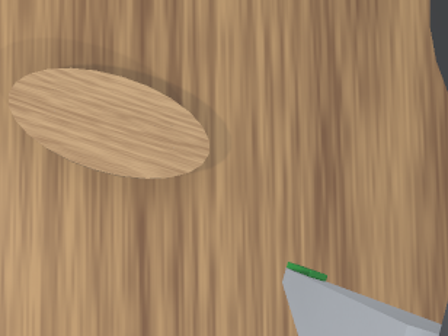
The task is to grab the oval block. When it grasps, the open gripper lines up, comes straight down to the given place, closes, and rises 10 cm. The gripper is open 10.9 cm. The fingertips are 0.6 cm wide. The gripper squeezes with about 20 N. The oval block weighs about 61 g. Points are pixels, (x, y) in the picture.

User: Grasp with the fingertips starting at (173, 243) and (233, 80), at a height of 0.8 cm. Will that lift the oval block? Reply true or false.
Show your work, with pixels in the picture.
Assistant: Way in: clear.
The fingers overlap it by 0.9 cm from their tips.
They meet a corner or a slope.
That's too steep for friction to hold.
Answer: false
